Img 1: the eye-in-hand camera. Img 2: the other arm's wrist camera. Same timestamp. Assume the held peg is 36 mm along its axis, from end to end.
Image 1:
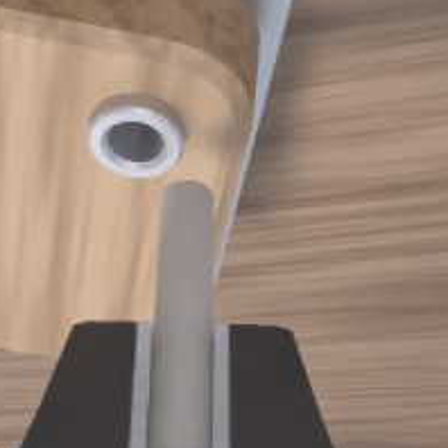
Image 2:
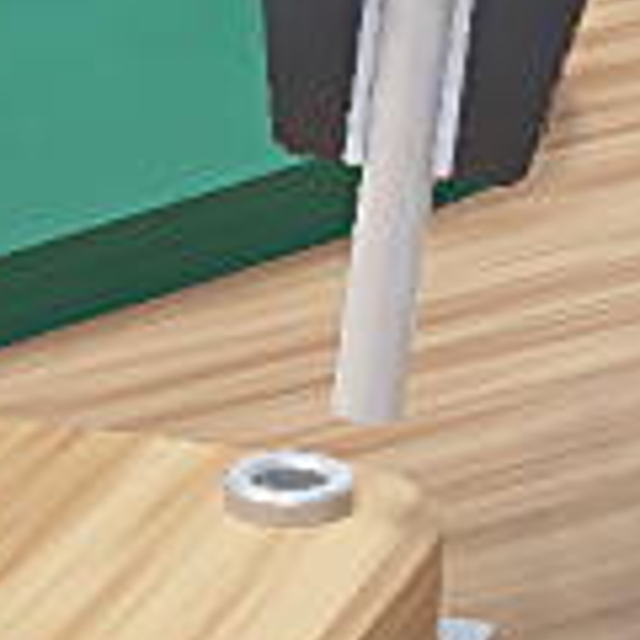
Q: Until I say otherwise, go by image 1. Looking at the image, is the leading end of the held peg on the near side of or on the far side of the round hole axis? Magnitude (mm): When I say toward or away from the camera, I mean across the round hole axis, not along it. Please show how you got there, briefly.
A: Image 1: tip at (187, 200), round hole at (134, 145)
Image 2: tip at (367, 412), round hole at (290, 473)
Let g be the gap along the axis, d the offset away from image 1's camera, and s the offset to the right in image 1
s ≈ 6.6 mm
In image 1 it looks 4.7 mm out along the axis: 0.7 g + 0.71 d - 0.02 s = 4.7
In image 2 it looks 5.1 mm out along the axis: 0.93 g - 0.35 d - 0.11 s = 5.1
Solving: g = 6.4 mm, d = 0.5 mm
So: far side, 0.5 mm
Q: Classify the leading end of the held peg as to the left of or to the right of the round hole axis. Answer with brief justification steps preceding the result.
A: Tip at (187, 200), round hole at (134, 145)
Gap along the axis ≈ 6.4 mm
Pushed straight in, it lands at (193, 158)
Its miss has a component of 59.7 px right
Scale that way ≈ 9.09 px/mm
Offset = 59.7 / 9.09 = 6.6 mm
So: right
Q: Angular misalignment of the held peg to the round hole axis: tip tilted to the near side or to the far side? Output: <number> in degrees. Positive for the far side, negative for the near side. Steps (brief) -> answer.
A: If it were straight, the held peg would be seen about 47° from end-on
It's seen about 42° from end-on
Its tail end leans 47 - 42 = 5° to the near side, so its tip points to the far side
So: 5
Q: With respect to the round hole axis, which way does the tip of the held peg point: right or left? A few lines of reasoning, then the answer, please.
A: Tip at (187, 200)
30 mm back along its center line: (180, 418)
If it were straight, that would be at (154, 433)
The difference has a component of 22.5 px right
At about 10.96 px/mm, that's 22.5 / 10.96 = 2.1 mm
Its tail end leans asin(2.1 / 30) = 4° that way, so its tip points left
So: left
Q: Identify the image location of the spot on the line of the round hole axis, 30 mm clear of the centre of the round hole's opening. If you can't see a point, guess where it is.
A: (93, 364)
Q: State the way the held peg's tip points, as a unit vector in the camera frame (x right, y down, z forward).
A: [-0.03, -0.69, 0.73]
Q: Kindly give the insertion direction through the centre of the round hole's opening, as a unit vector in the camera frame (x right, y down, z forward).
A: [0.06, -0.74, 0.67]
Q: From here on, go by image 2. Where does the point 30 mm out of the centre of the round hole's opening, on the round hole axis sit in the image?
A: (300, 124)
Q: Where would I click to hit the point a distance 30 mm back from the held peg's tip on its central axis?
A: (414, 54)
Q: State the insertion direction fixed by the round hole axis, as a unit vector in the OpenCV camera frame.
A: [-0.06, 0.97, 0.24]
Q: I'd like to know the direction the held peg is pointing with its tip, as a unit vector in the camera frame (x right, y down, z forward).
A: [-0.14, 0.98, 0.16]
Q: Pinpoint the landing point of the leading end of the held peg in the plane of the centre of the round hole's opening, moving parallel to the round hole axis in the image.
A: (365, 485)
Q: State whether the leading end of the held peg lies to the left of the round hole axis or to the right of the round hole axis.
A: right
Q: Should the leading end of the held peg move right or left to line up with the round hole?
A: left
